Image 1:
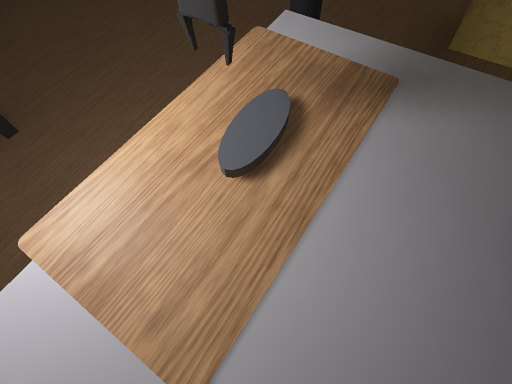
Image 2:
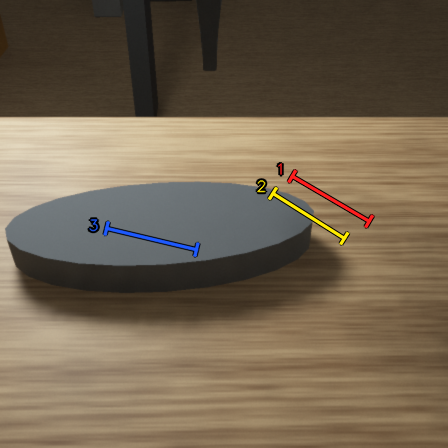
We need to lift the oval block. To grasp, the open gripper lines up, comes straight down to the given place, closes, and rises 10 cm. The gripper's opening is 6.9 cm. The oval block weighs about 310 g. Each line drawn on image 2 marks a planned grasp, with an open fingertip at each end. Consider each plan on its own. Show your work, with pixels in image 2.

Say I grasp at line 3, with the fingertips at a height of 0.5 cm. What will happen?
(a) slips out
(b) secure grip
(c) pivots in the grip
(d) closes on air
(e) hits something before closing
Open fingertips: (106, 228) and (196, 249)
Way in: a finger hits the oval block at (193, 233).
Answer: e

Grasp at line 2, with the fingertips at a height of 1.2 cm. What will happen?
Open fingertips: (272, 193) and (344, 238)
Way in: clear.
The fingers overlap it by 1.2 cm from their tips.
They only catch its edge, so the first finger pushes it aside.
Answer: A finger catches its edge, and pushes it aside.
